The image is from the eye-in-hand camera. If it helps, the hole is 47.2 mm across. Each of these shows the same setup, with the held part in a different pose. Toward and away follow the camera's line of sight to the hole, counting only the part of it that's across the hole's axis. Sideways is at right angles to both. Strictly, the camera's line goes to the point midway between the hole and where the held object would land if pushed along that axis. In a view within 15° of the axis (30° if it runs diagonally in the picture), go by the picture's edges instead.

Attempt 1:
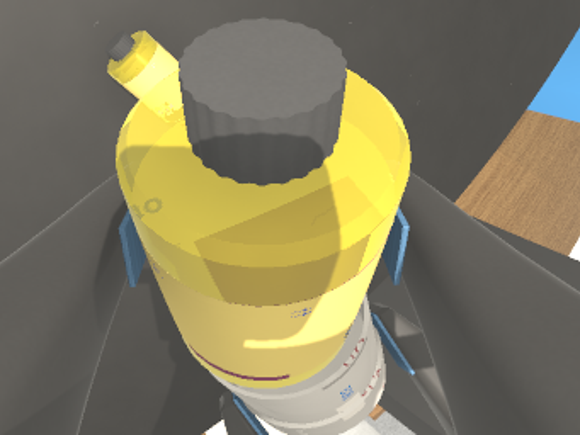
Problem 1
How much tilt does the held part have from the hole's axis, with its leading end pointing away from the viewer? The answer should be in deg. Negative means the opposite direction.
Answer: 9
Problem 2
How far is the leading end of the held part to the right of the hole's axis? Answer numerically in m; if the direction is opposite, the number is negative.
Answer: -0.002
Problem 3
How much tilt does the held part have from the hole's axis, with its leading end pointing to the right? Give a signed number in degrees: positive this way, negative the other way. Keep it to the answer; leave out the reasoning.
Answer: -12
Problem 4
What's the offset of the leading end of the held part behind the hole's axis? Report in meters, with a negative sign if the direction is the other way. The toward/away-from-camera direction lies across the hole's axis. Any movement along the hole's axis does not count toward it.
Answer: 0.000
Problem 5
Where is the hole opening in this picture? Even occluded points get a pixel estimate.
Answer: [278, 317]

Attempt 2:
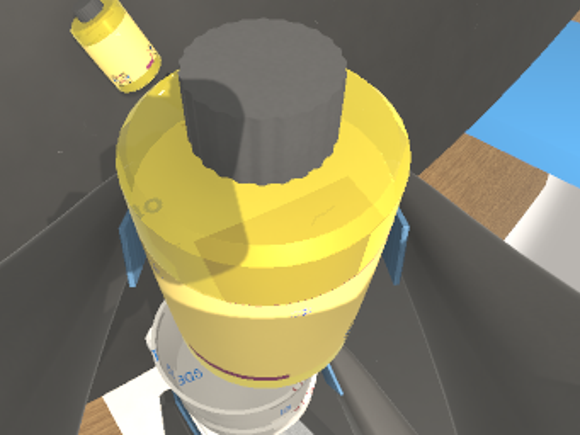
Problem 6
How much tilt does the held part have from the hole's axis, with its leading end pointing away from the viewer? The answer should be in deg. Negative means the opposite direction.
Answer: 0
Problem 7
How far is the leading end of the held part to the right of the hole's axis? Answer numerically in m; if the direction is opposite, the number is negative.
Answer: 0.009
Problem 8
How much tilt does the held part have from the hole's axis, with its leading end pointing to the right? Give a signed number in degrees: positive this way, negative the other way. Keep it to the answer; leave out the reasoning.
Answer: -2
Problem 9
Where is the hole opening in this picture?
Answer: [234, 335]

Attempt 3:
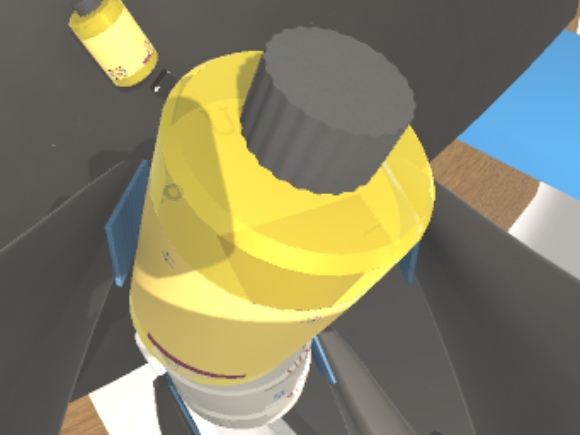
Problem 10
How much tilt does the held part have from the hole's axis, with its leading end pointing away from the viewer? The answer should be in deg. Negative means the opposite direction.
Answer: 4
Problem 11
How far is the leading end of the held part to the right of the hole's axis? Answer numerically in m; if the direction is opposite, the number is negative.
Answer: -0.003
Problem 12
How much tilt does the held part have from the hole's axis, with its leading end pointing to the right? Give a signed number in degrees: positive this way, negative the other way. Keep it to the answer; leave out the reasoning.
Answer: -16
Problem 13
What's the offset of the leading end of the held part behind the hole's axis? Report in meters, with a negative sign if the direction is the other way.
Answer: -0.003
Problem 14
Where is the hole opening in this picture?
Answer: [230, 317]

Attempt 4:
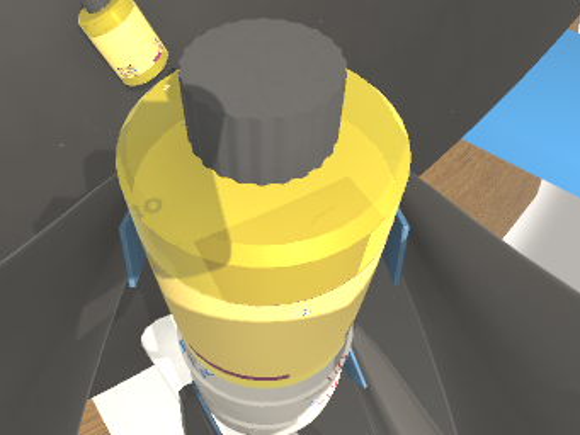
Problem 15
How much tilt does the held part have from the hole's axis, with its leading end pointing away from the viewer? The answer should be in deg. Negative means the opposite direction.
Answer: 0
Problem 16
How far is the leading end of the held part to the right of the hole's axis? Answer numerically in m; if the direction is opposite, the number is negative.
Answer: 0.000
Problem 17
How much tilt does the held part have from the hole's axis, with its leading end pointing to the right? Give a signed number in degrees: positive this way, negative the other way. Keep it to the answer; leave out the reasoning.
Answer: 0
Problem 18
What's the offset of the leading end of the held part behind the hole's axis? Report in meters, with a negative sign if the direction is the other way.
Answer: 0.000
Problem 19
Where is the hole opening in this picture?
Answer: [264, 324]

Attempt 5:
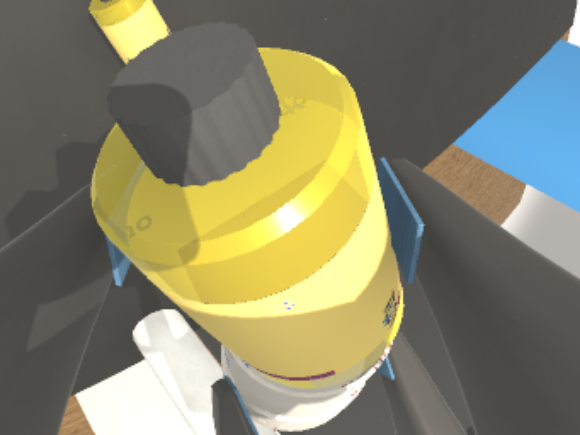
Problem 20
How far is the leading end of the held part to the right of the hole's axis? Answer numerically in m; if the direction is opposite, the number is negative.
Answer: 0.001
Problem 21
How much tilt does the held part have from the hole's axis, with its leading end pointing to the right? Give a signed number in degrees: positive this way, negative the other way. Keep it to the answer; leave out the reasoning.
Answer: 20
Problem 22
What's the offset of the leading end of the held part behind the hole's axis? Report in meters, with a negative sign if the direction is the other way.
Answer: -0.003
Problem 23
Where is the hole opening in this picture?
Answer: [310, 315]

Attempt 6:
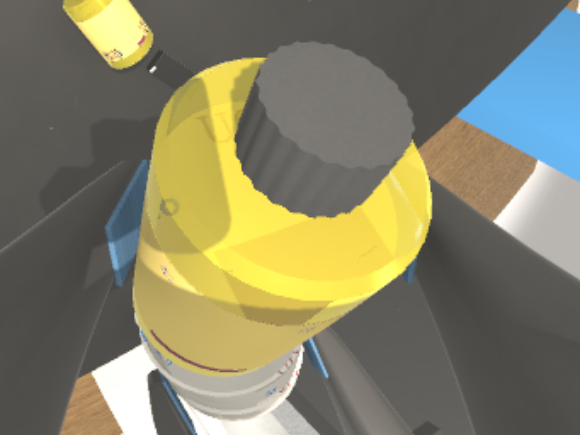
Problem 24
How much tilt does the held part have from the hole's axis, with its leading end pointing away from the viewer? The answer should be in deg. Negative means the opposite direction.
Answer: 6
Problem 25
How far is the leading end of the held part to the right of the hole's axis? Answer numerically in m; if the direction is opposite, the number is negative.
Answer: 0.000
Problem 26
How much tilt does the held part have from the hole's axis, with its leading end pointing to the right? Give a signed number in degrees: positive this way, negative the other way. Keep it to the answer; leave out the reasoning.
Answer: -15
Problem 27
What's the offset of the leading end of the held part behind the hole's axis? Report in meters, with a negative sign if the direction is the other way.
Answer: 0.001
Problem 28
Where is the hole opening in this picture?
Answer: [221, 317]
